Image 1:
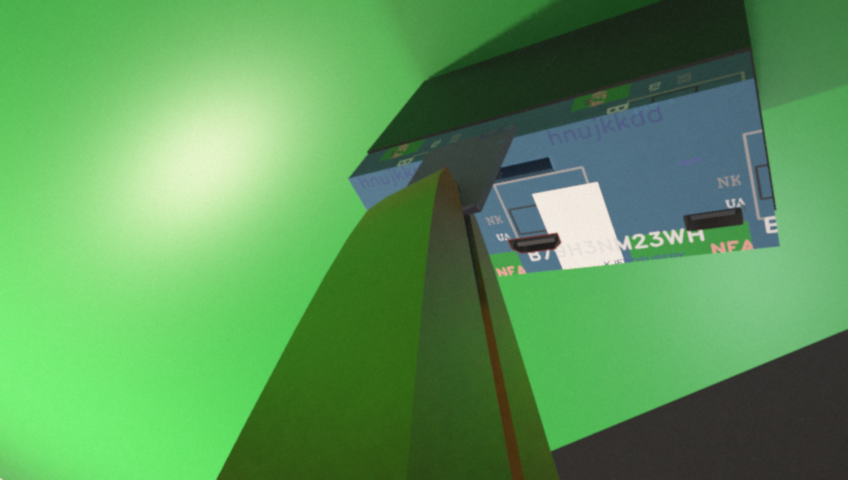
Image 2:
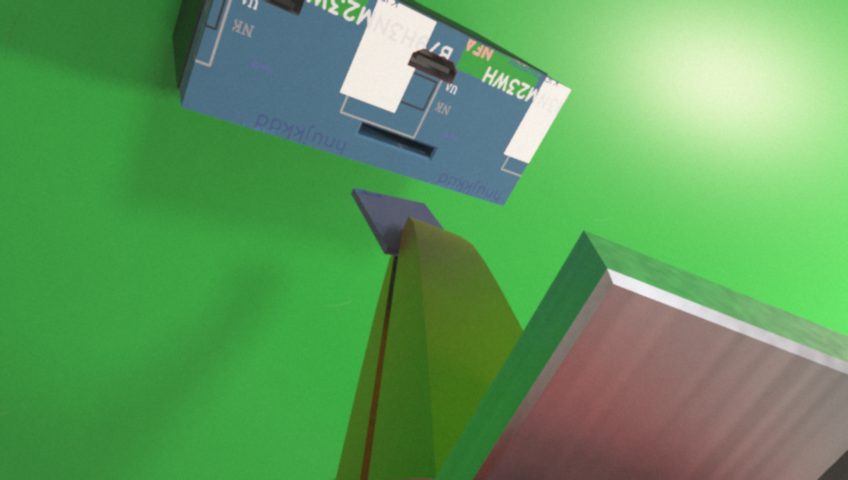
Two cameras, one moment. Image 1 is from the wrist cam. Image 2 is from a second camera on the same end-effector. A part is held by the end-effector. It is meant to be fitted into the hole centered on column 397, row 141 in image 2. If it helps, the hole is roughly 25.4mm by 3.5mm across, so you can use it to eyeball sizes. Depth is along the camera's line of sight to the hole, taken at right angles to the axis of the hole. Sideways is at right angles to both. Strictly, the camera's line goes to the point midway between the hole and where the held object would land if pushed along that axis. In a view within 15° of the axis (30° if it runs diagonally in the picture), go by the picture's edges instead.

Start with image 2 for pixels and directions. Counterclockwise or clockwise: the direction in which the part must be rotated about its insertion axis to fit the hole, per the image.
clockwise
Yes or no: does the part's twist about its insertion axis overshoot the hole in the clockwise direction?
No
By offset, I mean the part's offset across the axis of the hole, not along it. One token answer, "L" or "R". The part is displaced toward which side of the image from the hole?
L
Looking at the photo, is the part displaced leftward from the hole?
Yes
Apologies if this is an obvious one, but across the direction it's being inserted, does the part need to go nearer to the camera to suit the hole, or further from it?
nearer
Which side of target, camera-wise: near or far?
Far.
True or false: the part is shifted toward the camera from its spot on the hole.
False
